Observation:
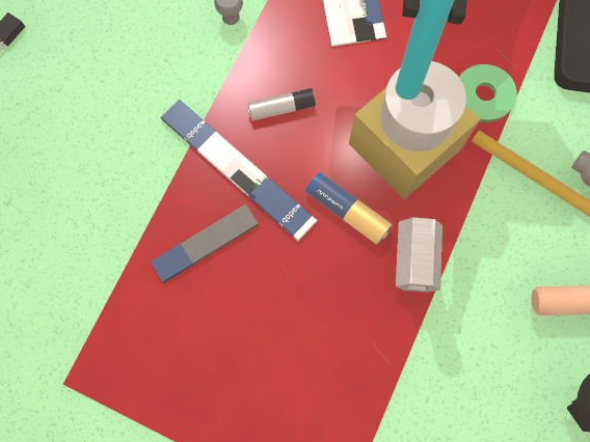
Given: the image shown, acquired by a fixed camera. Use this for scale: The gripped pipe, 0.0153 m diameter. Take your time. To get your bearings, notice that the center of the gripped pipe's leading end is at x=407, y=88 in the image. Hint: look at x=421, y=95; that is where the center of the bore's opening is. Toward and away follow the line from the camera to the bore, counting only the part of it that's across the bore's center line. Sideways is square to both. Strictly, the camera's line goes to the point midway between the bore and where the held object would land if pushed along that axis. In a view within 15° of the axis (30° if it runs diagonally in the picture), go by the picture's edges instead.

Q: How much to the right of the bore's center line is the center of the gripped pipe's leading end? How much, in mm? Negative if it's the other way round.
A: -9
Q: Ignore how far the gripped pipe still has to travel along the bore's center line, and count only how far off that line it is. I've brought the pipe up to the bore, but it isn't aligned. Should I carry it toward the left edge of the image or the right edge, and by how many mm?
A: The right edge, 9 mm
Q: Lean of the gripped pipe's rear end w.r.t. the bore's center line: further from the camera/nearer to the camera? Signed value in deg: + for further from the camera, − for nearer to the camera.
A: -1
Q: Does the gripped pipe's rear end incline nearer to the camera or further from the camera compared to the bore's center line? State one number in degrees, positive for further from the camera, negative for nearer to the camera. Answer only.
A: -1
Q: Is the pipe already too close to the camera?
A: Yes
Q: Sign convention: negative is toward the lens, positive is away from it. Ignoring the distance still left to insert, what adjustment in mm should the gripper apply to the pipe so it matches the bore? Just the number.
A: 9
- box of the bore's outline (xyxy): [409, 83, 434, 106]
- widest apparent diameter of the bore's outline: 25 px
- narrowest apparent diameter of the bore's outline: 22 px
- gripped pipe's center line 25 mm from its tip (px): x=414, y=69
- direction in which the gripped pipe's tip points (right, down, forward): [0.06, 0.25, 0.97]
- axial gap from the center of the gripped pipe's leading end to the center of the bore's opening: 19 mm
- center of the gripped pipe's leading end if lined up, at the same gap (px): x=427, y=80
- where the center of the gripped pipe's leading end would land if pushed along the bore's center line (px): x=403, y=101
